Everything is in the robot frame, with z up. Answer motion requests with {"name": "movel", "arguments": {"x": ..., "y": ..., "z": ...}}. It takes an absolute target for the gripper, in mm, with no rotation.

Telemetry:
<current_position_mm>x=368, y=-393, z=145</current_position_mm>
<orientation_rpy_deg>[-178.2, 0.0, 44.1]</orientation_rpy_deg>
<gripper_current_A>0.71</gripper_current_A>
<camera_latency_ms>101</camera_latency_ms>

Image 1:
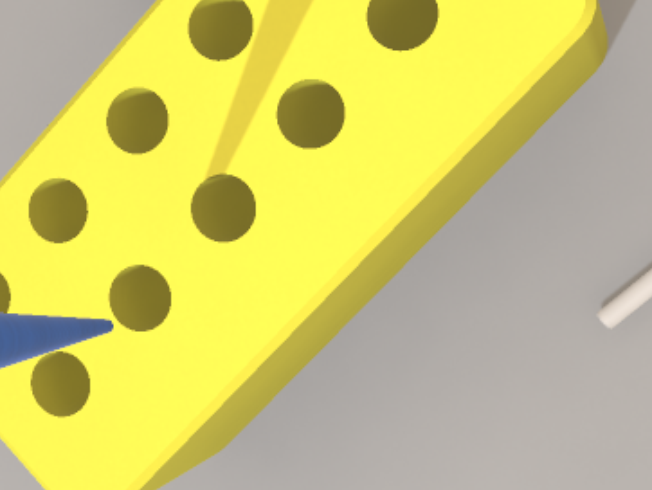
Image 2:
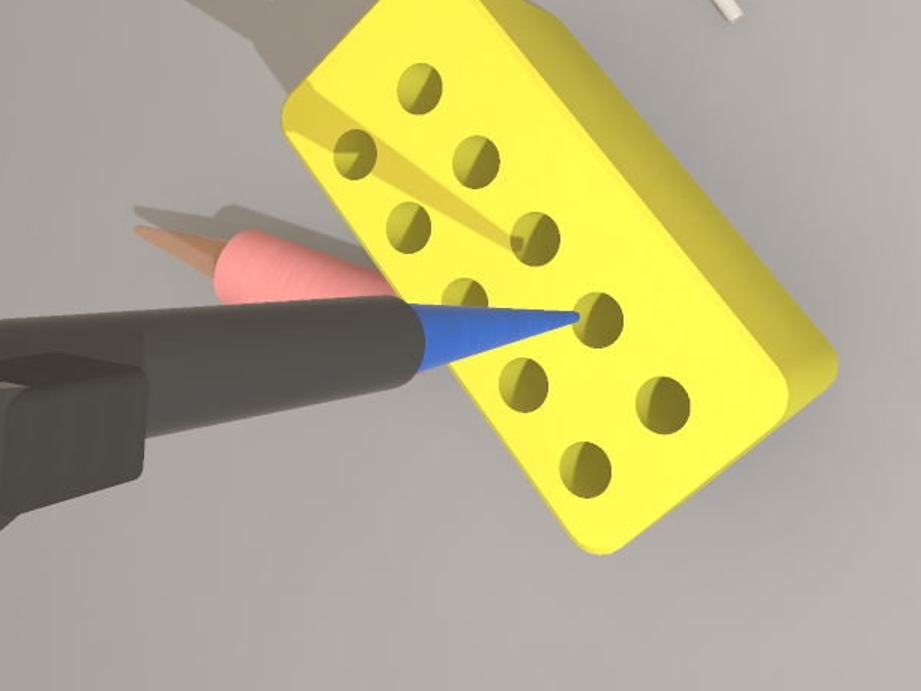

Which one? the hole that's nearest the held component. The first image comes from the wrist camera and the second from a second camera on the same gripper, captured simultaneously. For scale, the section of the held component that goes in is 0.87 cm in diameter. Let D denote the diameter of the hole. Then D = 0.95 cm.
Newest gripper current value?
0.71 A
